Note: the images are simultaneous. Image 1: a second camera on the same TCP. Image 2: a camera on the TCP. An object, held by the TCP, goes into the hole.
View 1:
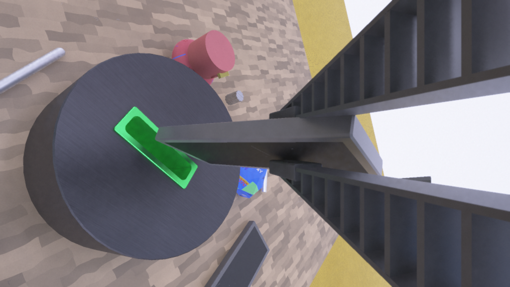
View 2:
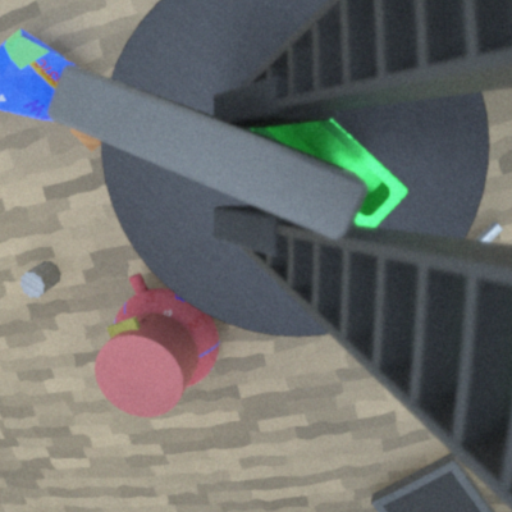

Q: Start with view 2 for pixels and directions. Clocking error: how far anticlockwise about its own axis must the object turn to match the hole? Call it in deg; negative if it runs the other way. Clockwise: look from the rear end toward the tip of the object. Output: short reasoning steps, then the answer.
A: Across its tip, its midline runs from (278, 168) to (287, 147)
Matched to the hole, that would run from (275, 166) to (291, 149)
So it's rolled about 20° anticlockwise
=> -20
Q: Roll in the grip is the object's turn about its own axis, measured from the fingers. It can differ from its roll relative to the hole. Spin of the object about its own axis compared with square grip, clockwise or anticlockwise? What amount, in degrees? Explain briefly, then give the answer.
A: Across its tip, its midline runs from (278, 168) to (287, 147)
Square in the fingers, that would run from (283, 169) to (283, 146)
So it's rolled about 22° clockwise
=> Clockwise, 22°
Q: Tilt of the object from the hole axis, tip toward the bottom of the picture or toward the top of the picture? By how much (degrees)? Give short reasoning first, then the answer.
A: Tip at (283, 157)
50 mm back along its center line: (265, 155)
If it were straight, that would be at (264, 182)
The difference has a component of 26.8 px toward the top of the picture
At about 3.4 px/mm, that's 26.8 / 3.4 = 7.9 mm
Its rear end leans asin(7.9 / 50) = 9° that way, so its tip points toward the bottom of the picture
=> Down, 9°
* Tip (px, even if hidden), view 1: (187, 147)
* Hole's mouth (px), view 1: (161, 149)
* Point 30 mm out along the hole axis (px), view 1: (186, 143)
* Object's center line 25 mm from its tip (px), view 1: (209, 147)
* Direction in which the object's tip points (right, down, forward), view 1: [-0.79, 0.00, 0.61]
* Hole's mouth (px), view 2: (323, 153)
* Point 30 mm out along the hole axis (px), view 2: (319, 166)
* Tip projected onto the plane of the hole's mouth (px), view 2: (286, 153)
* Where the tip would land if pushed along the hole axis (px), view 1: (177, 149)
